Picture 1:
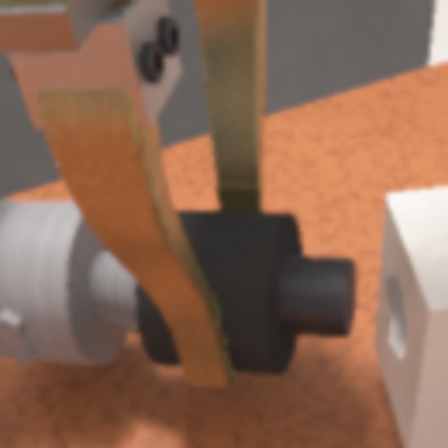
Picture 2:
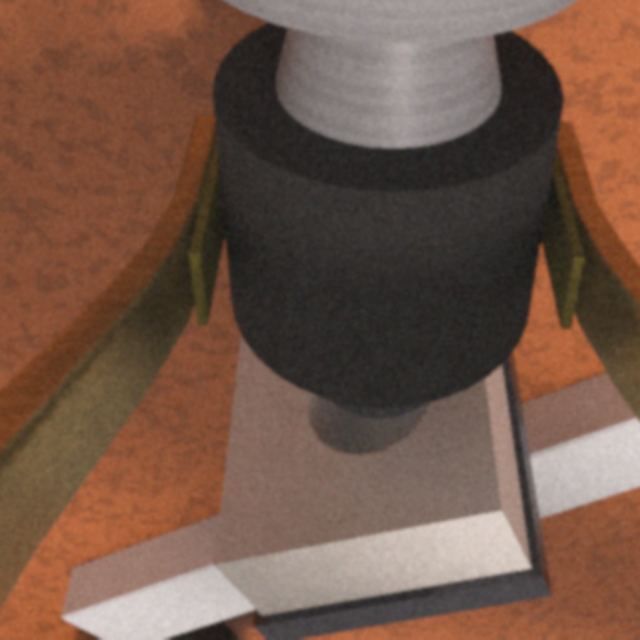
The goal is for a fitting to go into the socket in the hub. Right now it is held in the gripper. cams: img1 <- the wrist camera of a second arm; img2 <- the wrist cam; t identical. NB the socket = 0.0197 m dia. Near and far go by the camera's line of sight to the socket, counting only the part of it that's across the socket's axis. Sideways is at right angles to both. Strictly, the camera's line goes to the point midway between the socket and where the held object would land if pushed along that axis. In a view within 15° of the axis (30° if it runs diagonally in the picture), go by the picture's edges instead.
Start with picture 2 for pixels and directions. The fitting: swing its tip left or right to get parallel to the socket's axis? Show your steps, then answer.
Tip at [378, 364]
50 mm back along its center line: [389, 61]
If it were straight, that would be at [230, 102]
The difference has a component of 157.3 px right
At about 9.07 px/mm, that's 157.3 / 9.07 = 17.3 mm
Its tail end leans asin(17.3 / 50) = 20° that way, so its tip points left
So: Right
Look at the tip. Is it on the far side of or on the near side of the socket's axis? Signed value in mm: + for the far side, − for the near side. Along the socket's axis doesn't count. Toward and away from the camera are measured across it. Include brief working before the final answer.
Picture 2: tip at [378, 364], socket at [370, 391]
Picture 1: tip at [351, 298], socket at [395, 315]
Let g be the gap along the axis, d the offset away from picture 2's camera, and s the offset to the right in picture 2
s ≈ 3.0 mm
In picture 2 it looks 2.5 mm out along the axis: 0.62 g + 0.78 d - 0.01 s = 2.5
In picture 1 it looks 10.0 mm out along the axis: 0.98 g + 0.07 d + 0.2 s = 10.0
Solving: g = 9.9 mm, d = -4.6 mm
So: -4.6
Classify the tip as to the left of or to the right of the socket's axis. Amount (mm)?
3.0 mm right
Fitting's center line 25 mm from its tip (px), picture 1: [250, 293]
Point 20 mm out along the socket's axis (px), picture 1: [312, 326]
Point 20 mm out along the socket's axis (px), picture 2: [322, 311]
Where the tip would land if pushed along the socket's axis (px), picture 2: [400, 402]
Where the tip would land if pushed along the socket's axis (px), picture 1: [392, 293]
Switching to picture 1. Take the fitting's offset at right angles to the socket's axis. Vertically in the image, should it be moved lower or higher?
Lower
